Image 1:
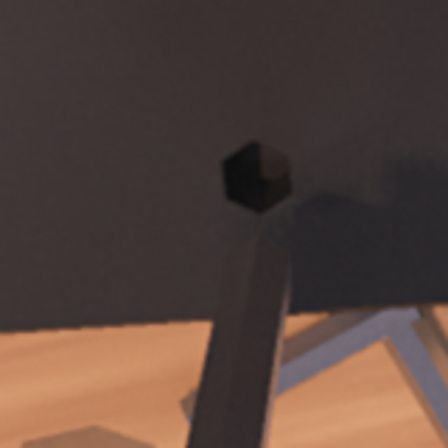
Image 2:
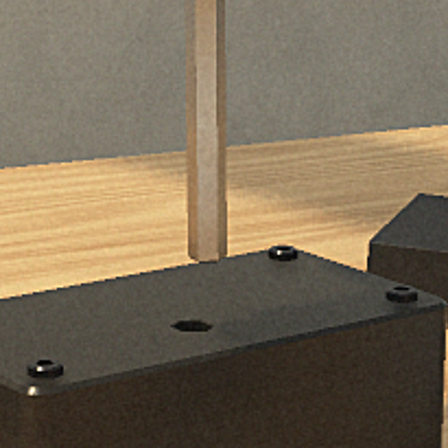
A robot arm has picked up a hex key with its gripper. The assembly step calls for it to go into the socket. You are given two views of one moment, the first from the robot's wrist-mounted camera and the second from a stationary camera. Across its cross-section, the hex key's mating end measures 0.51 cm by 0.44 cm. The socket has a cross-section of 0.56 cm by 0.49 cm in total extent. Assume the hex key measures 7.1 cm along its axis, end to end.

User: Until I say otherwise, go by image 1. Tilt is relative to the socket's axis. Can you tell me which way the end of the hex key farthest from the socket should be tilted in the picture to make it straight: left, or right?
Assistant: Right
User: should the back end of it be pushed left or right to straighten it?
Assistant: right
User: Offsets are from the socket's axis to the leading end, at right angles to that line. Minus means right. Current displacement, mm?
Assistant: -0.8 mm
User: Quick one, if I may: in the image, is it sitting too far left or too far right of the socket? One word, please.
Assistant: right
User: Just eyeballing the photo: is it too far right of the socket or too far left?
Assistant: It's too far right.
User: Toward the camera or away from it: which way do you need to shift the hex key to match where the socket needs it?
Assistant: Toward
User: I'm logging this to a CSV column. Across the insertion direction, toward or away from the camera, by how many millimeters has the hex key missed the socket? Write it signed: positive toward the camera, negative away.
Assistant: -2.6
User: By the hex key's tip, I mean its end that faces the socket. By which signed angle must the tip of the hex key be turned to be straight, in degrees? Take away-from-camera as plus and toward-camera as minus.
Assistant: +2°
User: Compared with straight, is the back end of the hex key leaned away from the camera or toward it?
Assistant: Away from the camera
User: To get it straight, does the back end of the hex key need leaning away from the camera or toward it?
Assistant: Toward the camera
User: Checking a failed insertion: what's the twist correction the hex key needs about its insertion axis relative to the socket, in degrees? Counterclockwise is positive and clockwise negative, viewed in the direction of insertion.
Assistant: 5°
